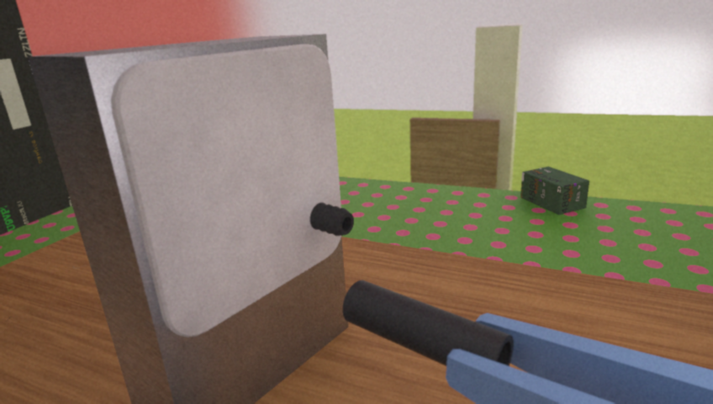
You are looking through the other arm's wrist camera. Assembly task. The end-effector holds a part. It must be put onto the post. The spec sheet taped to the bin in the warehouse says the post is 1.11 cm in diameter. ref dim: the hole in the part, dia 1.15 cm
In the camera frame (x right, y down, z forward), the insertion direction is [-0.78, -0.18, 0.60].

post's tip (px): [346, 223]
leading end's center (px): [356, 300]
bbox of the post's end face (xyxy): [339, 212, 354, 235]
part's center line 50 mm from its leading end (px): [494, 357]
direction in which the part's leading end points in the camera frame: [-0.78, -0.18, 0.60]
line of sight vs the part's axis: 57 degrees
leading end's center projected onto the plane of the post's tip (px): [323, 287]
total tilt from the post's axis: 0 degrees
